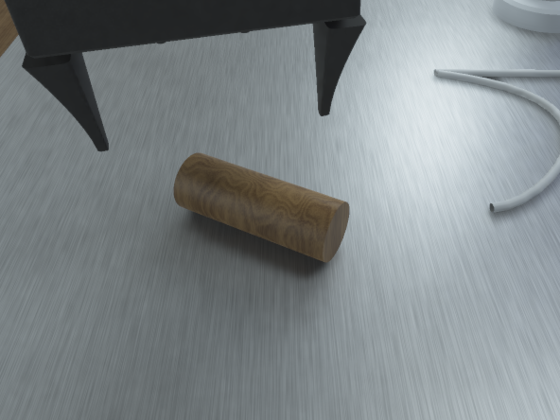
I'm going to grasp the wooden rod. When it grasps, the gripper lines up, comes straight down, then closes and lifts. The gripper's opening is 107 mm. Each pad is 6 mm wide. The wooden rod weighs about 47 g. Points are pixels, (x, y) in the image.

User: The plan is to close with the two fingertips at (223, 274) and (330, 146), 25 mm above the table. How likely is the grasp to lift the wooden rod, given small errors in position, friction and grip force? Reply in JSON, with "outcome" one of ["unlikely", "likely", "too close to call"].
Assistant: {"outcome": "too close to call"}
